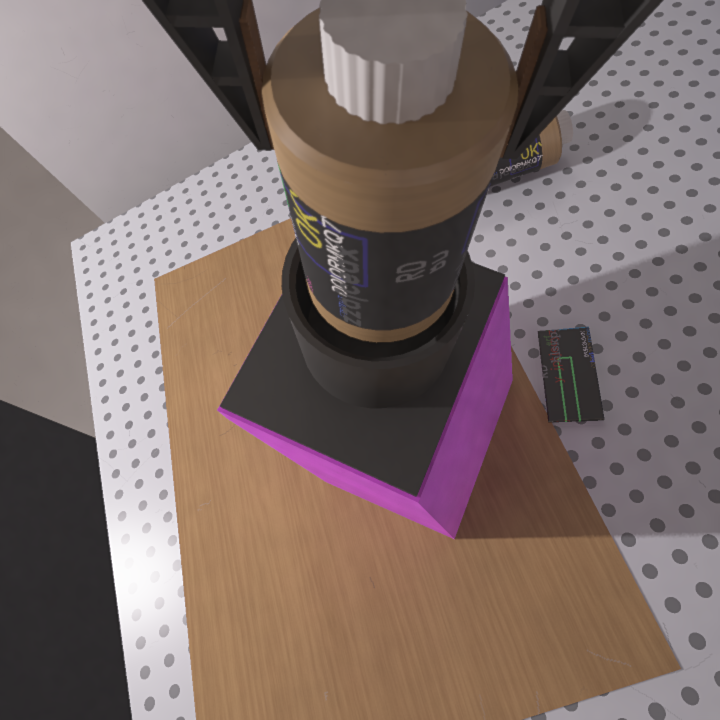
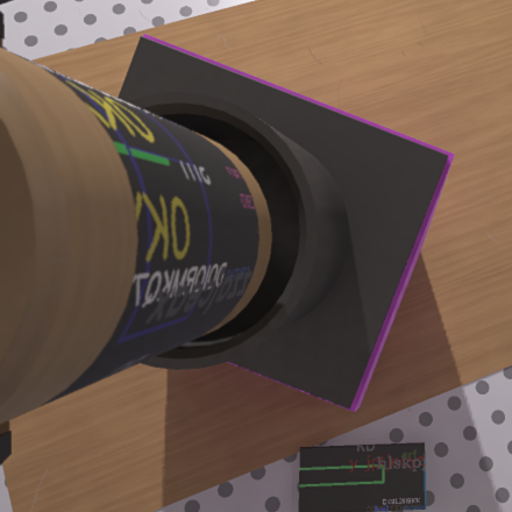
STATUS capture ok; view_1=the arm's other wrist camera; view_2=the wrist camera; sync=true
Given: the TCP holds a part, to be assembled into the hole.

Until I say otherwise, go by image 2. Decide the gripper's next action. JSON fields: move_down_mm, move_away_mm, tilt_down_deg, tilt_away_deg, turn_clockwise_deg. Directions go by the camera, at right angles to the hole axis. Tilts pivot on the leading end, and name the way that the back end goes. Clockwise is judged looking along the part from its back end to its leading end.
{"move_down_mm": -1.0, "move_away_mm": -1.1, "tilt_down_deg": 0, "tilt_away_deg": 0, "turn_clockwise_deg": 0}
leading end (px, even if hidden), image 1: [380, 276]
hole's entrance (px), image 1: [377, 277]
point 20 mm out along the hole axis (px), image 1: [378, 244]
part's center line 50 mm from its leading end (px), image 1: [385, 174]
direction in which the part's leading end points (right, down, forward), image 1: [0.01, 0.34, 0.94]
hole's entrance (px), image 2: [178, 231]
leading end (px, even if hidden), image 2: [169, 235]
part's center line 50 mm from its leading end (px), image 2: [14, 236]
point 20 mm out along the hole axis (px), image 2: [135, 230]
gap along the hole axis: 2.4 mm
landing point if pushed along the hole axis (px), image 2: [174, 235]
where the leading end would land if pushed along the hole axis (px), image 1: [380, 280]
